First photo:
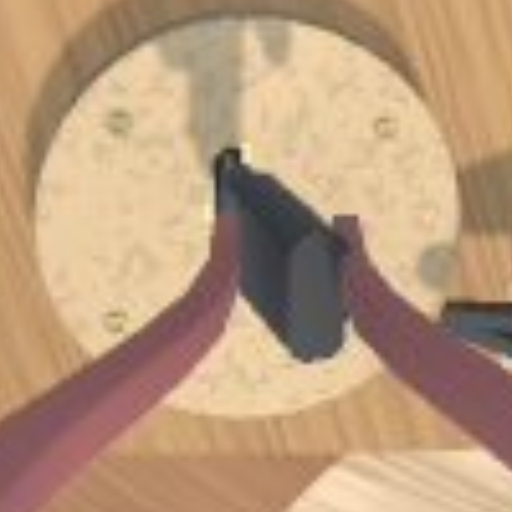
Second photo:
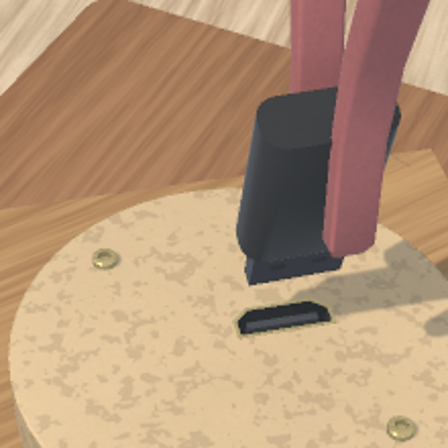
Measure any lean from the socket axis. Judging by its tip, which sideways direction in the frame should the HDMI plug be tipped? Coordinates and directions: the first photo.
Right

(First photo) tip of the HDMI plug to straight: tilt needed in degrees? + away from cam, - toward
+3°

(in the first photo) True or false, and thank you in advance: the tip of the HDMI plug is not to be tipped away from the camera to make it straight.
False
